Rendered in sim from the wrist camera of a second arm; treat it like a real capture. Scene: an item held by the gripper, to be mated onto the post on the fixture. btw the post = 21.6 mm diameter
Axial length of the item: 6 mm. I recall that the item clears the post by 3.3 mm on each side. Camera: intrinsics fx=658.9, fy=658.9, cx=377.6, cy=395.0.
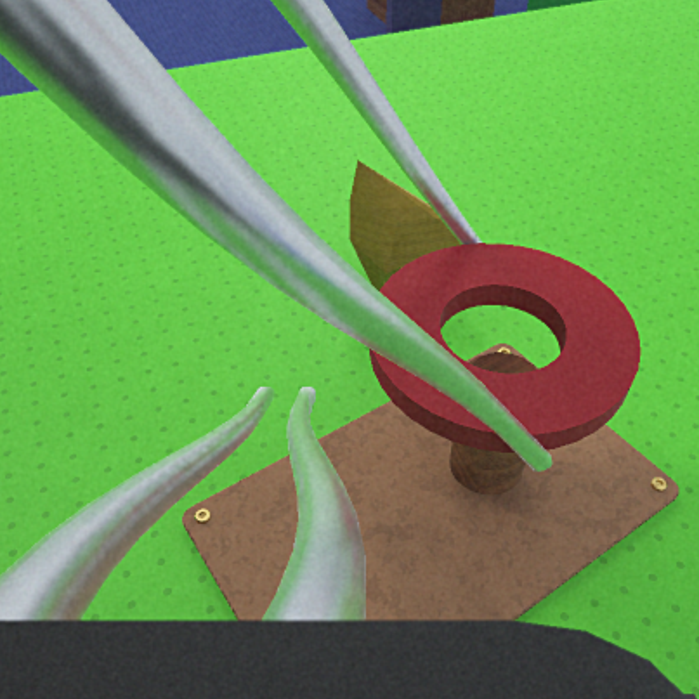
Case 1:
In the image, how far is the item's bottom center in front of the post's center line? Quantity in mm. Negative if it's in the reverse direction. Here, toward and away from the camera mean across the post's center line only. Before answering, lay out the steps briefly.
Bottom at x=498, y=346, post at x=504, y=376
Gap along the axis ≈ 14.6 mm
Pushed straight on, it lands at x=490, y=389
Its miss has a component of 14.9 px toward the viewer
Scale that way ≈ 2.89 px/mm
Offset = 14.9 / 2.89 = 5.2 mm
So: 5.2

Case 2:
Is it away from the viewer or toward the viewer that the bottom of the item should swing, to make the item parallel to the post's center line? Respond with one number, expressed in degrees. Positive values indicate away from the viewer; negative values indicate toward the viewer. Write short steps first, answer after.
Bottom at x=498, y=346
10 mm back along its center line: x=505, y=314
If it were straight, that would be at x=504, y=313
The difference has a component of 1.0 px toward the viewer
At about 2.99 px/mm, that's 1.0 / 2.99 = 0.3 mm
Its back end leans asin(0.3 / 10) = 2° that way, so its bottom points away from the viewer
So: -2

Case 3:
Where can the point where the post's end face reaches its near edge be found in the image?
x=499, y=402

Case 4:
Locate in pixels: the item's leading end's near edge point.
x=477, y=449

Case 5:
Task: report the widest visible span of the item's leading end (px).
264 px

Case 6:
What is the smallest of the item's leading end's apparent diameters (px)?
186 px

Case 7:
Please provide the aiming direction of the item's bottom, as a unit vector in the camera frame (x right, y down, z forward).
[-0.01, 0.64, 0.77]
